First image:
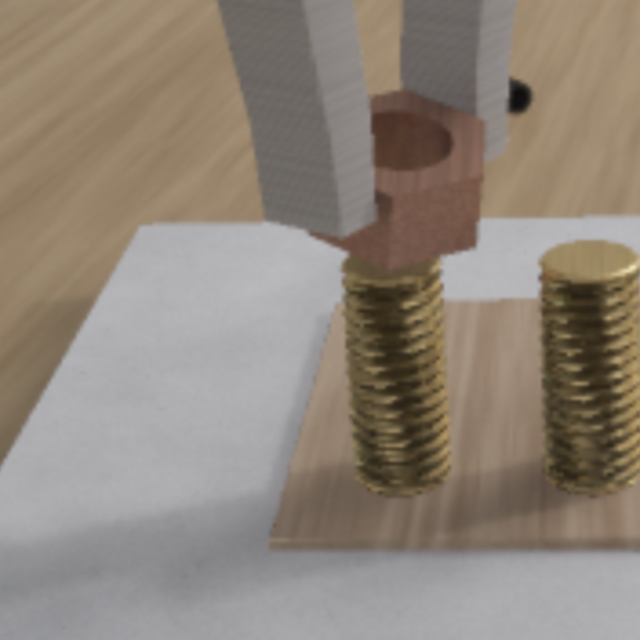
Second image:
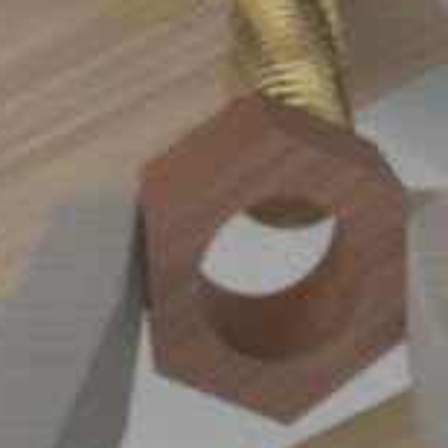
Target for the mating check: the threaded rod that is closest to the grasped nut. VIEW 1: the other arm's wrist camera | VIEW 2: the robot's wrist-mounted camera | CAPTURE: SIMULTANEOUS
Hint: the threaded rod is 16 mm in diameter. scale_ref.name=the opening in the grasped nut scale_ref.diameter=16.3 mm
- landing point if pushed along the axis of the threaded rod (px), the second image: (260, 184)
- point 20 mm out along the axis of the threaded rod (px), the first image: (384, 136)
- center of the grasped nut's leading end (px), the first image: (395, 214)
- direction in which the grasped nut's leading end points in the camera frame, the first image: [-0.06, 0.81, 0.58]
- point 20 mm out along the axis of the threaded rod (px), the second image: (295, 300)
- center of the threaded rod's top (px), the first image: (391, 260)
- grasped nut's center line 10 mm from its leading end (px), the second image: (276, 262)
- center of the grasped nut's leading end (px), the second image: (261, 220)
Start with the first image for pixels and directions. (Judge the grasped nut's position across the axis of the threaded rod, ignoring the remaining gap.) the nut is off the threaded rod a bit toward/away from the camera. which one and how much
away, 3.4 mm
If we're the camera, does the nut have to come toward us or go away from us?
toward us
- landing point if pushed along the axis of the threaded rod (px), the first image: (397, 251)
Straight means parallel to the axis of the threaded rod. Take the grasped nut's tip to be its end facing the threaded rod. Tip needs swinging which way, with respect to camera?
Toward the camera.
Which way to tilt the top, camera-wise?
Away from the camera.
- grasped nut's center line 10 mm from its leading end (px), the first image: (398, 160)
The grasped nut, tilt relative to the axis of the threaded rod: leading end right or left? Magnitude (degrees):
left, 5°
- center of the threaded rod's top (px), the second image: (290, 174)
